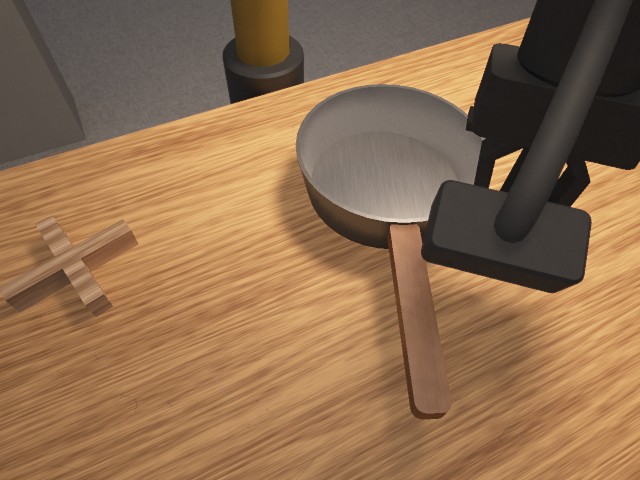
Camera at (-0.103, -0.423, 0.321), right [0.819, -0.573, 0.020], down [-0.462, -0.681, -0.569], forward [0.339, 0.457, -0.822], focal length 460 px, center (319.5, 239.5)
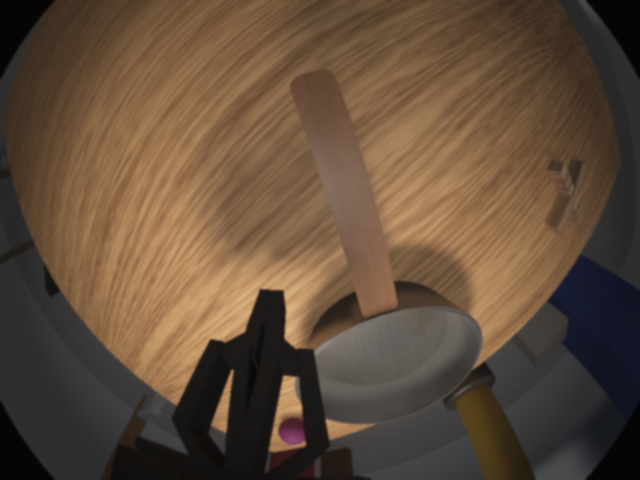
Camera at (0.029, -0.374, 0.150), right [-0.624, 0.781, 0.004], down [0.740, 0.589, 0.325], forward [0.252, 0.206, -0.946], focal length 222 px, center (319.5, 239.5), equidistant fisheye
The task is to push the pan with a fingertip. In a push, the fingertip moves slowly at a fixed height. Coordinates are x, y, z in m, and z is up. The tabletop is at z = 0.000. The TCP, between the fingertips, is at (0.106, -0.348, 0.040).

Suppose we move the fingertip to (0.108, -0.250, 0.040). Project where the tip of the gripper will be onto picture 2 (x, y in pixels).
(380, 363)

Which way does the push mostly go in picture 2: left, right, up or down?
right

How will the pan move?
It slides along with almost no turn.

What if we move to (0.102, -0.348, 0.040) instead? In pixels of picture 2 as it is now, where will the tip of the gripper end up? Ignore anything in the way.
(277, 295)

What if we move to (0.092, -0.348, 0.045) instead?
(285, 290)

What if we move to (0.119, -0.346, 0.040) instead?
(265, 315)
